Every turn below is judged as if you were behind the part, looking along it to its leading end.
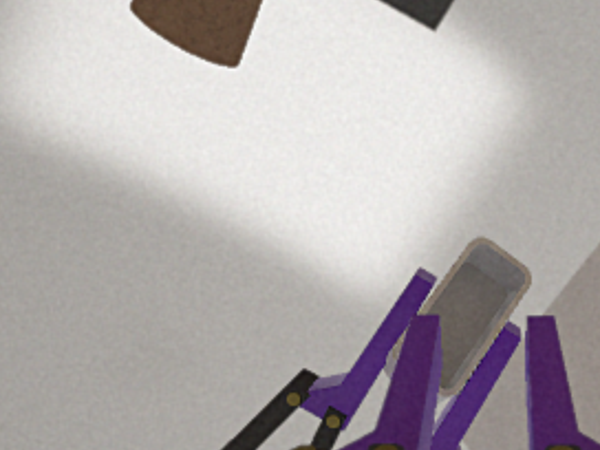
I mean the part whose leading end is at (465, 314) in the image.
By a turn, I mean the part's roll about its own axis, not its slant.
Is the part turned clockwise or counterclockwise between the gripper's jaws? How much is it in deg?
5° counterclockwise
